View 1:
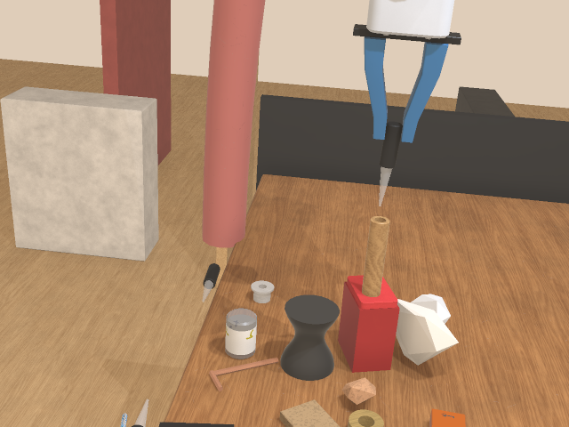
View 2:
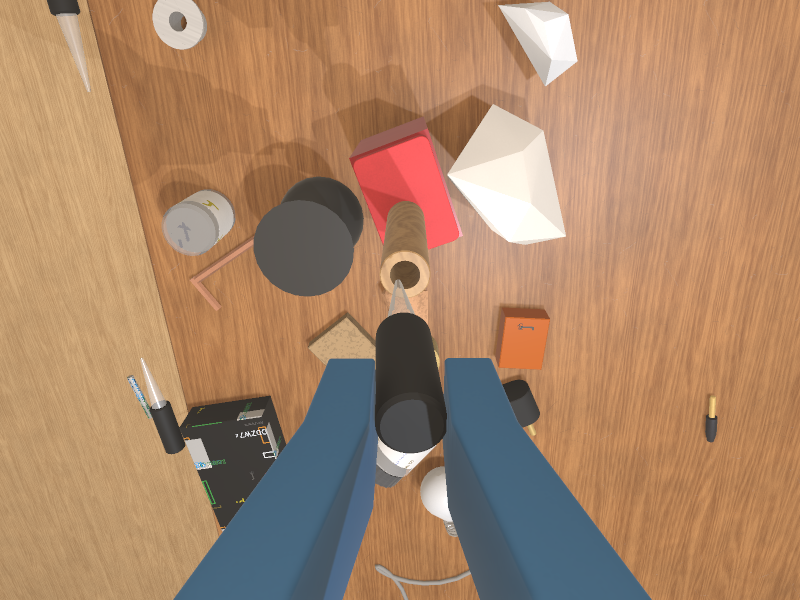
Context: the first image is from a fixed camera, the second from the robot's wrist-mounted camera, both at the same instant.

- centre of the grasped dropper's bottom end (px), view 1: [379, 205]
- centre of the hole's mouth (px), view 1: [380, 219]
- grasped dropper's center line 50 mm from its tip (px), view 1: [389, 155]
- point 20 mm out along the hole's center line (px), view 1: [382, 200]
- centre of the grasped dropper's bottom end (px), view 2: [398, 282]
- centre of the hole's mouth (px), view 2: [405, 275]
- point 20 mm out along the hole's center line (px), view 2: [404, 296]
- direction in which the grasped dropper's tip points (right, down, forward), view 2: [-0.03, -0.39, 0.92]
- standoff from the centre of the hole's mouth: 13.0 mm
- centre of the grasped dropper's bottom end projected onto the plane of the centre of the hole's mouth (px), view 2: [398, 269]
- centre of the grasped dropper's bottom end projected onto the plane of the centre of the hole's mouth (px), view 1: [378, 218]
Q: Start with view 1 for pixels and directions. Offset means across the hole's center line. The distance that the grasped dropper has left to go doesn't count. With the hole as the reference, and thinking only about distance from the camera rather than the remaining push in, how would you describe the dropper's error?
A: Further from the camera than the target
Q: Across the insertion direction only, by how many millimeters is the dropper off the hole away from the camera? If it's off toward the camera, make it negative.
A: +2.2 mm
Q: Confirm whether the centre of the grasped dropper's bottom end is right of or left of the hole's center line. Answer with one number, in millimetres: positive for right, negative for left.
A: -2.3
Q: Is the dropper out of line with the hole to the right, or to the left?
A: left
